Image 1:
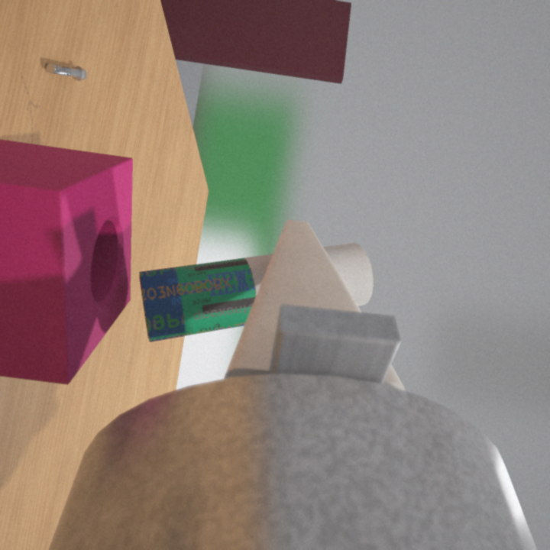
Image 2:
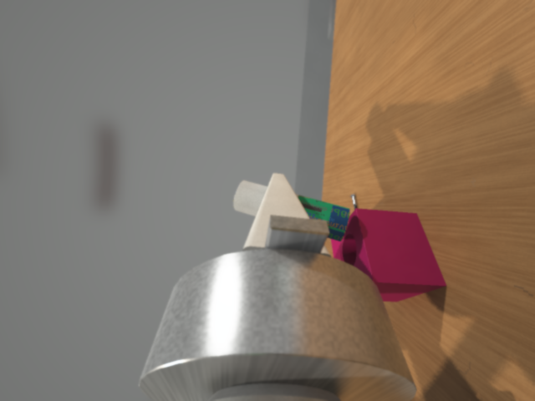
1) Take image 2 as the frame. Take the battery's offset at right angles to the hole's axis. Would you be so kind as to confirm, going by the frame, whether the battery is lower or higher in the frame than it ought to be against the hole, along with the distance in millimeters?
Higher, 16 mm
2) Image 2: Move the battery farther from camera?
Yes
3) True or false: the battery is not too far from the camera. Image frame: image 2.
True
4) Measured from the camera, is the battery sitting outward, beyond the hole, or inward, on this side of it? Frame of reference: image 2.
Inward
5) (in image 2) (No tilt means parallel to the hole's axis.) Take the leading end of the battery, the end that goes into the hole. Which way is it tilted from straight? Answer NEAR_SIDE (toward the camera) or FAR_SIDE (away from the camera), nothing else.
NEAR_SIDE
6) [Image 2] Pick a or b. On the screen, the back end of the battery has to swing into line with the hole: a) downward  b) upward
a
